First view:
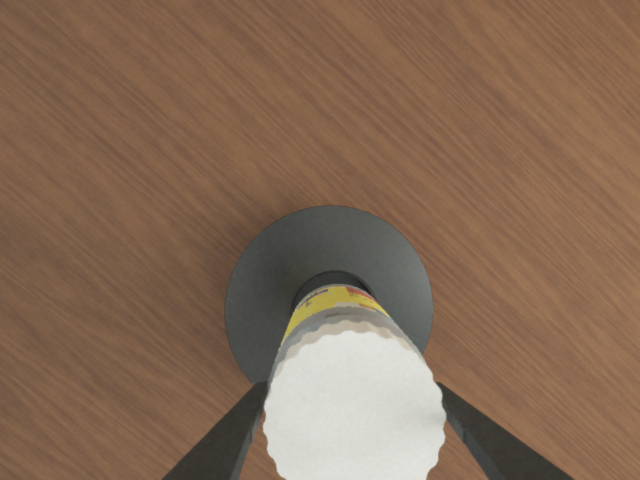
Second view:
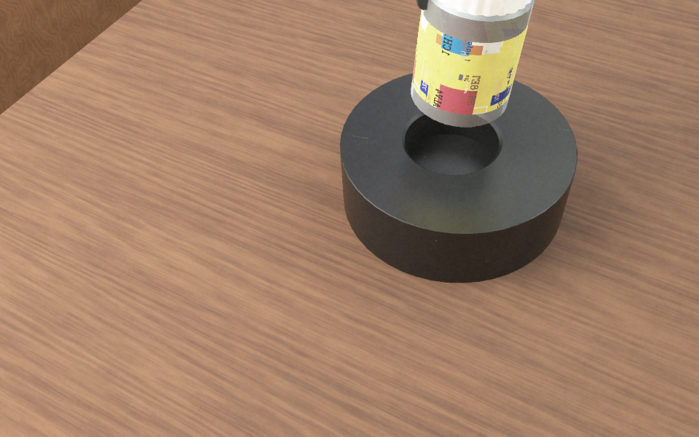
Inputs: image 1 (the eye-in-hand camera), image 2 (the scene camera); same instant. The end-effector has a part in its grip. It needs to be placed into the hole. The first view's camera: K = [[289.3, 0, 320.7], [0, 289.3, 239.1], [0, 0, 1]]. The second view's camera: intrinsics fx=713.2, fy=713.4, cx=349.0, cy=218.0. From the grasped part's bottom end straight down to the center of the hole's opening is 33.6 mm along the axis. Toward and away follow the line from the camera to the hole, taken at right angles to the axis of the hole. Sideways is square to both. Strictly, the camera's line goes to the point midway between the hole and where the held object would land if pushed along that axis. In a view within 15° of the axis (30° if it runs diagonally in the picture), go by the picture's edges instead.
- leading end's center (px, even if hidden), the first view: (338, 332)
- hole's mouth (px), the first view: (335, 315)
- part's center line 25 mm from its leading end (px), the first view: (340, 346)
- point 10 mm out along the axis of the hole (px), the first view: (337, 318)
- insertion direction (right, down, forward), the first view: [-0.09, 0.01, 1.00]
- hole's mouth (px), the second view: (451, 138)
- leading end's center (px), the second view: (458, 97)
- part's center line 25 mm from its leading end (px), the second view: (464, 65)
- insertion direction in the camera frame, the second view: [0.04, 0.64, 0.77]
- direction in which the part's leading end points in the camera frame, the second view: [-0.04, 0.66, 0.75]
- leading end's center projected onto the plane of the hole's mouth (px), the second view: (454, 135)
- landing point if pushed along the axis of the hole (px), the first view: (331, 318)
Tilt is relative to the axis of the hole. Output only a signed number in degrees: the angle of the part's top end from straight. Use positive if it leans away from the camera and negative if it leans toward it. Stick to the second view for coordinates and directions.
2
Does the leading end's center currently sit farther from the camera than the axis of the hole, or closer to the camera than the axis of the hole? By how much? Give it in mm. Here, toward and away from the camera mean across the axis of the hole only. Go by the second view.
2.9 mm farther
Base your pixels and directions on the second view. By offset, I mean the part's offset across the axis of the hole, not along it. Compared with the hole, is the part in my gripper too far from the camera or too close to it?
It's too far from the camera.
